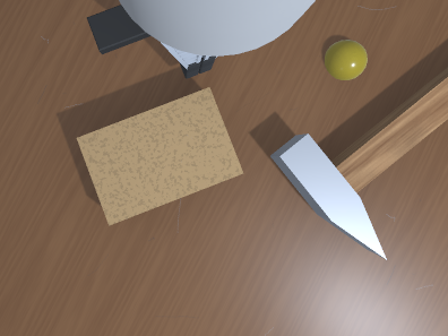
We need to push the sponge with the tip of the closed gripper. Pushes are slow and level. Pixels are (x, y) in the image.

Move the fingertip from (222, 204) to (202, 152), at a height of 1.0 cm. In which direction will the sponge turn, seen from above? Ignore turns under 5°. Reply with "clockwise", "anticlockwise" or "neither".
anticlockwise
